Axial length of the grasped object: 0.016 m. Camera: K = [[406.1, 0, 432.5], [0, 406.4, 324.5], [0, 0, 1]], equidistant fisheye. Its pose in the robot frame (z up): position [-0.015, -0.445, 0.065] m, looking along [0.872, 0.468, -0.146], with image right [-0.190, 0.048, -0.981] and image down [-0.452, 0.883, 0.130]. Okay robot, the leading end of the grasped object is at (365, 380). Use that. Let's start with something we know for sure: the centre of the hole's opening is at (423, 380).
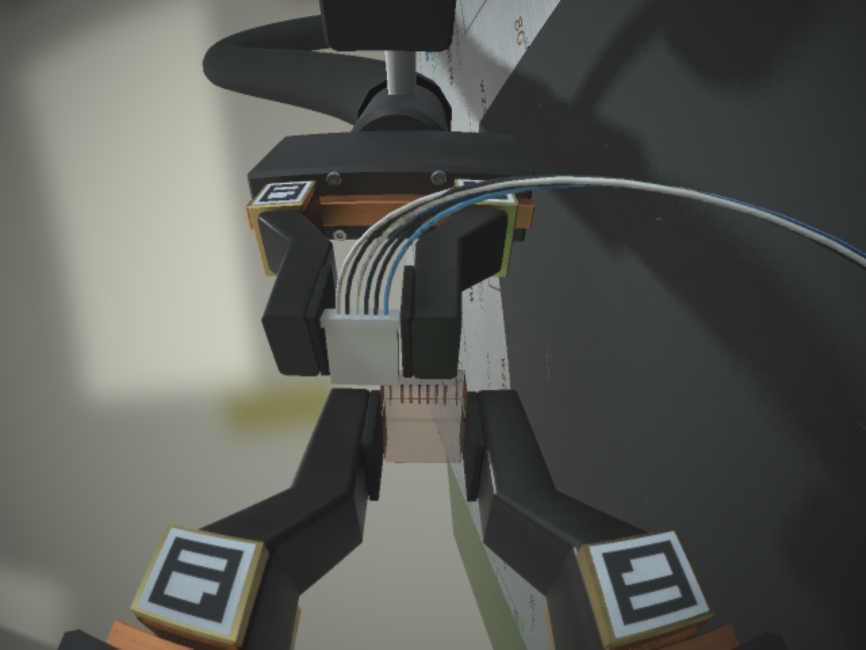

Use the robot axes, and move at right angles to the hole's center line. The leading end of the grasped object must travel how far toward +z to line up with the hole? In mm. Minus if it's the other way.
-13.1
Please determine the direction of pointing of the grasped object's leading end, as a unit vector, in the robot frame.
[0.00, 1.00, 0.08]
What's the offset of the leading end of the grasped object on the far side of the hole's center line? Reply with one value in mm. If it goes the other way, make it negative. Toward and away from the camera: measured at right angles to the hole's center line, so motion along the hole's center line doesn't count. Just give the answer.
-0.2
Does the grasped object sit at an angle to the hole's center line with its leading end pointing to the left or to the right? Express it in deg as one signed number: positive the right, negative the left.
0
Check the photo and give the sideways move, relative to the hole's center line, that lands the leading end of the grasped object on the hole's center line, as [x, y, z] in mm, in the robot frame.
[-1.0, 0.9, -13.1]
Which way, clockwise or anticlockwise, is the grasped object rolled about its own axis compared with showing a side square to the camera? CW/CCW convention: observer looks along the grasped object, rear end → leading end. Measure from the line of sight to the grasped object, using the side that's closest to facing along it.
clockwise
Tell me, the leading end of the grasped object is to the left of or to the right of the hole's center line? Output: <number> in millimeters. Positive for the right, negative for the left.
-13.1
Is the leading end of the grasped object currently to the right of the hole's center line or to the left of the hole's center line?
left
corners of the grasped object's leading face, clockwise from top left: (335, 373), (399, 375), (398, 386), (331, 384)
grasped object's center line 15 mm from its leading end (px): (361, 320)
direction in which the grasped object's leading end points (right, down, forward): [-0.03, 0.89, 0.45]
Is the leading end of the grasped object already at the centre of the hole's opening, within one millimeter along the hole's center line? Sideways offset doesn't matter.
yes
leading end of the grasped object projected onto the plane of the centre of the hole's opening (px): (366, 382)
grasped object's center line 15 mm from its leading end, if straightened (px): (361, 320)
